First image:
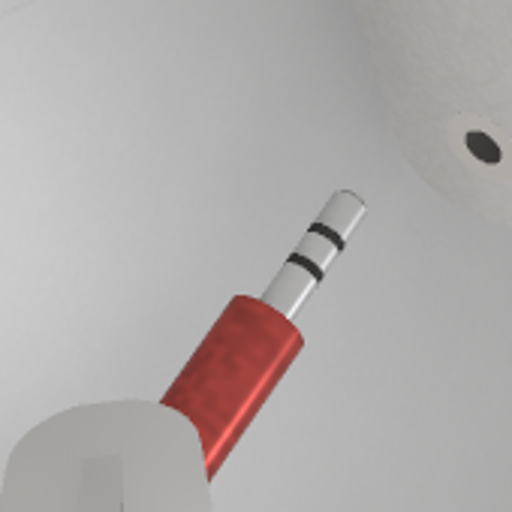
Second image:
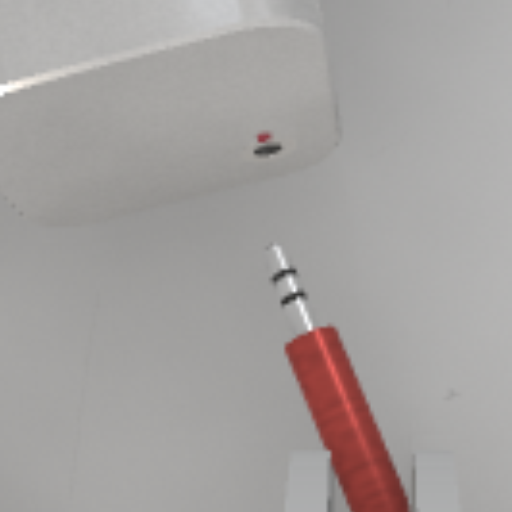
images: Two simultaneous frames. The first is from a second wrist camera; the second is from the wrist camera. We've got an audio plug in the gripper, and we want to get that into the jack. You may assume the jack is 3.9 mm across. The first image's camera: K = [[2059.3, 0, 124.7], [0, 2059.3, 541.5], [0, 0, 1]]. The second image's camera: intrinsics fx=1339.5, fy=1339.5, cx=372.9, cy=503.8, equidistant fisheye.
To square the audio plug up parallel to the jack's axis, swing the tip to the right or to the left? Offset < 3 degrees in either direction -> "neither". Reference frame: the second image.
right
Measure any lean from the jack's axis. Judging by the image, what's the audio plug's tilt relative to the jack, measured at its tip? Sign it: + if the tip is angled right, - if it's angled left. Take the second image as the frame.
-9°
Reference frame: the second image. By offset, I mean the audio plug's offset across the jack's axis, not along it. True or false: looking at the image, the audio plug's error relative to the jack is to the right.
False
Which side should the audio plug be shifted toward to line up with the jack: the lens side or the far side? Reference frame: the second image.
the lens side
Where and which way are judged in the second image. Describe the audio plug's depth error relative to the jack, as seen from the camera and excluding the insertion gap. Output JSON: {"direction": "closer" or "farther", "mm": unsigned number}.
{"direction": "farther", "mm": 5}
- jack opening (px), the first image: [483, 147]
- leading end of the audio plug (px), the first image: [353, 199]
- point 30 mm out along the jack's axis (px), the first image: [285, 374]
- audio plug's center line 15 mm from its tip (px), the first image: [261, 331]
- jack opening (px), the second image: [268, 149]
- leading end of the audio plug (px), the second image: [272, 247]
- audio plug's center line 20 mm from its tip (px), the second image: [327, 379]
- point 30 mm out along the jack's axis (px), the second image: [316, 359]
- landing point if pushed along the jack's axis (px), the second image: [254, 168]
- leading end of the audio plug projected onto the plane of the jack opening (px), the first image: [429, 113]
